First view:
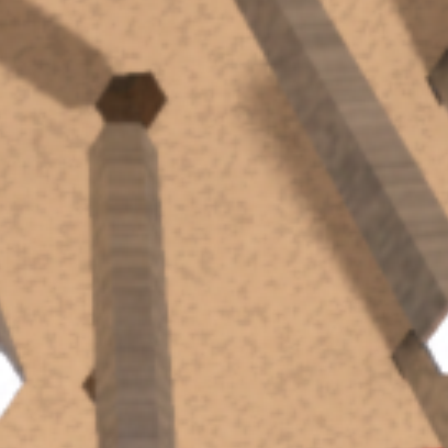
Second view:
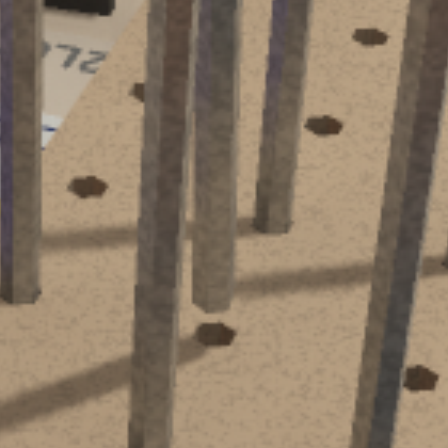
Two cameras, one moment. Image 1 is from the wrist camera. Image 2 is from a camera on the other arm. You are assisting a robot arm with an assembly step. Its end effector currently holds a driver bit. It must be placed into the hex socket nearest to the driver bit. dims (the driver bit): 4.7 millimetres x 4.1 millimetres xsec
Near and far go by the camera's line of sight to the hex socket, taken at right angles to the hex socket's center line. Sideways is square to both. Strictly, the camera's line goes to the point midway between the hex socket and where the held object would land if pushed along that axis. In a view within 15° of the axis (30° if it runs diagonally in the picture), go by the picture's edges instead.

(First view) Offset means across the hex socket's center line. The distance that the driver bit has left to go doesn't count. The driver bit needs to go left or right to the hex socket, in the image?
Right
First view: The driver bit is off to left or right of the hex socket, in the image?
Left
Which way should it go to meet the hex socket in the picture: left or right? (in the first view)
Right
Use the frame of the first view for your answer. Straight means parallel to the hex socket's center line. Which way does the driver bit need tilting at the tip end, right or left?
Left
